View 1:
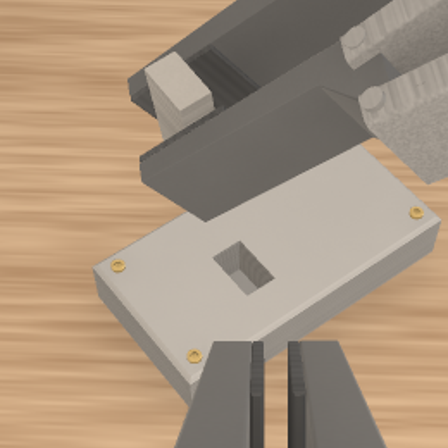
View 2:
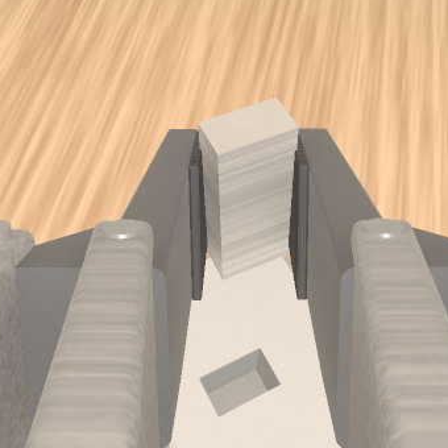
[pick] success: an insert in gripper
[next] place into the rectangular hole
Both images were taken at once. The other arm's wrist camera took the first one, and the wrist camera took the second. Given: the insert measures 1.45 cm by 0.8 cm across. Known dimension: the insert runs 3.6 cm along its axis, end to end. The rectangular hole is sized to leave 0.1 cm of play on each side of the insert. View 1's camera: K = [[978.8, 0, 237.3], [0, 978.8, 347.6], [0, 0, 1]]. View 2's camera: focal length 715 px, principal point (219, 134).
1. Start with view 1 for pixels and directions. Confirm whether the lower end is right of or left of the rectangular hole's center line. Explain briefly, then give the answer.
Lower end at (199, 178), rectangular hole at (243, 267)
Gap along the axis ≈ 41.7 mm
Pushed straight in, it lands at (204, 274)
Its miss has a component of 39.2 px left
Scale that way ≈ 3.52 px/mm
Offset = 39.2 / 3.52 = 11.1 mm
Answer: left

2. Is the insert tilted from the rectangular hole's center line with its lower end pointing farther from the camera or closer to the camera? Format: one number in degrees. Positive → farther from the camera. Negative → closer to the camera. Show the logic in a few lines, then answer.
If it were straight, the insert would be seen about 40° from end-on
It's seen about 36° from end-on
Its upper end leans 40 - 36 = 4° closer to the camera, so its lower end points farther from the camera
Answer: 4

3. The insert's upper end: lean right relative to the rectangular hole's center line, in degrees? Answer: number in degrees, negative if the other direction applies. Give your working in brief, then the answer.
Lower end at (199, 178)
30 mm back along its center line: (181, 98)
If it were straight, that would be at (195, 89)
The difference has a component of 13.9 px left
At about 4.56 px/mm, that's 13.9 / 4.56 = 3.0 mm
Its upper end leans asin(3.0 / 30) = 6° that way, so its lower end points right
Answer: -6

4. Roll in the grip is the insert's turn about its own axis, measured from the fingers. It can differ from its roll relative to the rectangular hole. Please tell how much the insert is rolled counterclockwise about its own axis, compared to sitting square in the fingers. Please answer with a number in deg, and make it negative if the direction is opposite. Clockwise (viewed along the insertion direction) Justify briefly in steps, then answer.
Across its lower end, its midline runs from (186, 186) to (213, 170)
Square in the fingers, that would run from (183, 181) to (215, 175)
So it's rolled about 25° counterclockwise
Answer: 25

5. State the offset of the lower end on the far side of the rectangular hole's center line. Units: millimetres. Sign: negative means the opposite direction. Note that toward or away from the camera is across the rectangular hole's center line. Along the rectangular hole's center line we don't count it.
-2.1

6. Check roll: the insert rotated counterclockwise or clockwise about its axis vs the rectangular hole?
clockwise
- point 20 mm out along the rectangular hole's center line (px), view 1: (243, 224)
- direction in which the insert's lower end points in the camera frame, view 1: [0.10, 0.43, 0.90]
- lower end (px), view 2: (247, 251)
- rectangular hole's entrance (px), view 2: (239, 381)
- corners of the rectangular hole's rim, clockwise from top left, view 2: (199, 378), (260, 347), (280, 384), (218, 417)
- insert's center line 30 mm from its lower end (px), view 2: (248, 148)
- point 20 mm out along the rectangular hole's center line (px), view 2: (244, 348)
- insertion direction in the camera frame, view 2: [-0.03, 0.62, 0.78]
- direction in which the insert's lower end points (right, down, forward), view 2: [0.03, 0.70, 0.71]
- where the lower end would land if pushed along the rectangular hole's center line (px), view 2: (237, 335)

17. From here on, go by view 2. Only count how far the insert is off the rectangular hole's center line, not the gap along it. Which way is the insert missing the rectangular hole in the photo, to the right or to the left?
It's missing it to the left.

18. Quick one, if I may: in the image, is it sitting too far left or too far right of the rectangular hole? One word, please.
left
